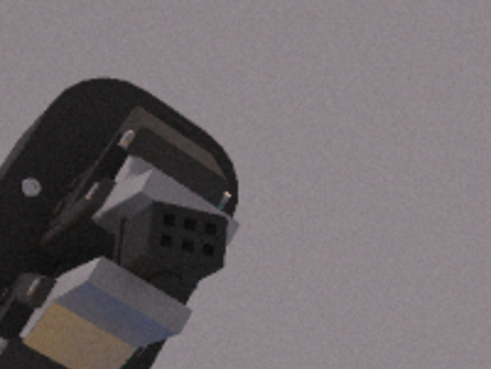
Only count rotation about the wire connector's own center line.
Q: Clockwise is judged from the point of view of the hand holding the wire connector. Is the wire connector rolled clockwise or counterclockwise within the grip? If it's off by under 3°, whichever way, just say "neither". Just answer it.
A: clockwise
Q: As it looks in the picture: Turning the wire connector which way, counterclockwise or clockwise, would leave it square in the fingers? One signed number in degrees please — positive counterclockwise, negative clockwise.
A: -21
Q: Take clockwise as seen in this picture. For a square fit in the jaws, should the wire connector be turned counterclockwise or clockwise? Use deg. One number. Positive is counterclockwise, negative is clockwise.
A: -21
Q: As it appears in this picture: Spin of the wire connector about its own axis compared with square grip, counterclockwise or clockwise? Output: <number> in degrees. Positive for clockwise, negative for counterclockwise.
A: -21
